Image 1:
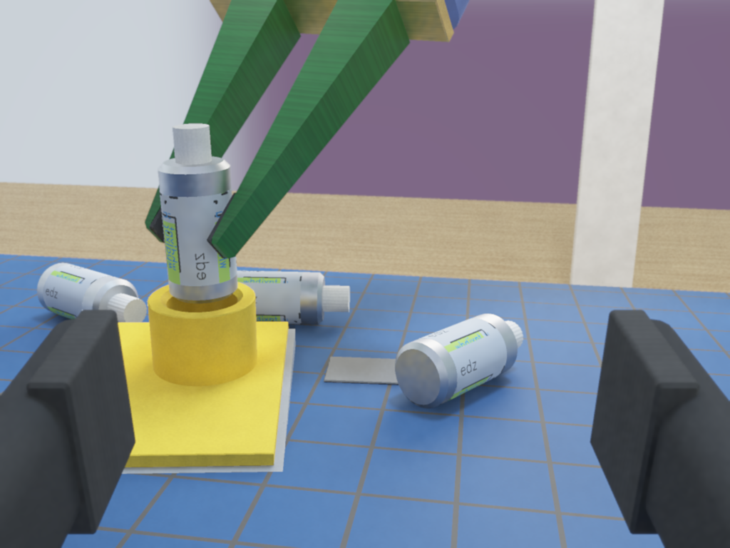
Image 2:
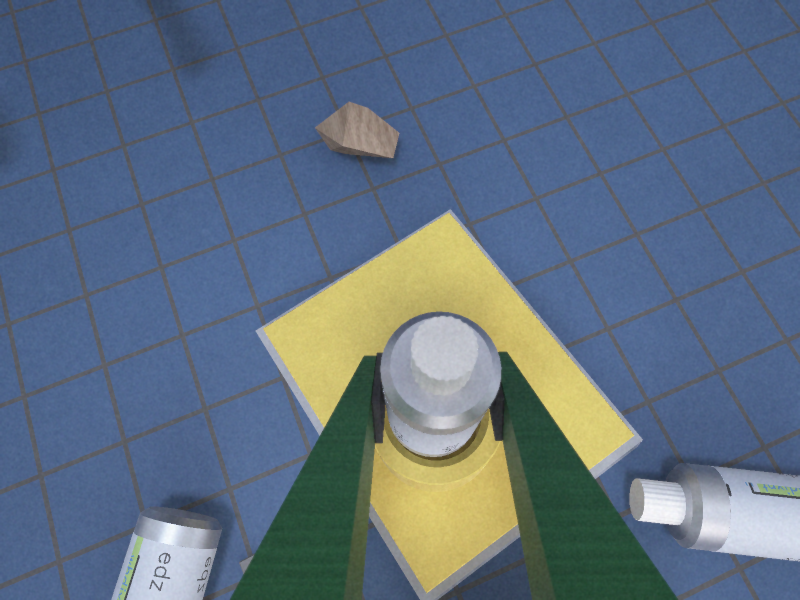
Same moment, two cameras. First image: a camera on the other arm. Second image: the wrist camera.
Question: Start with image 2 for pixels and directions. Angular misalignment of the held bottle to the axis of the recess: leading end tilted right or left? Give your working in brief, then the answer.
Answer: Leading end at [432, 412]
50 mm back along its center line: [441, 363]
If it were straight, that would be at [433, 362]
The difference has a component of 8.3 px right
At about 5.09 px/mm, that's 8.3 / 5.09 = 1.6 mm
Its tail end leans asin(1.6 / 50) = 2° that way, so its leading end points left
Answer: Left
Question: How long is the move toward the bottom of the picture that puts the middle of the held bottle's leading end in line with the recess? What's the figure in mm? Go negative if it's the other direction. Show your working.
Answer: Leading end at [432, 412], recess at [435, 412]
Gap along the axis ≈ 1.4 mm
Pushed straight in, it lands at [432, 413]
Its miss has a component of 1.1 px toward the bottom of the picture
Scale that way ≈ 3.6 px/mm
Offset = 1.1 / 3.6 = 0.3 mm
Answer: -0.3
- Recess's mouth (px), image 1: [202, 296]
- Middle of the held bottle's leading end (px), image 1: [204, 293]
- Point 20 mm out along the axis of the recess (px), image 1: [198, 244]
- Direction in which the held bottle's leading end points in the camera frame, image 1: [0.01, 0.95, 0.32]
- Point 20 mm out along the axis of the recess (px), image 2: [436, 396]
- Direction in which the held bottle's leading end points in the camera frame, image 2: [0.01, 0.38, 0.93]
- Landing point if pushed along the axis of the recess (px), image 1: [204, 296]
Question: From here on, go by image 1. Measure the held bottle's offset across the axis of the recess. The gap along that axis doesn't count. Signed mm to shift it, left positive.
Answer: 0.9 mm
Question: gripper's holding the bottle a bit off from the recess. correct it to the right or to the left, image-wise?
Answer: to the left
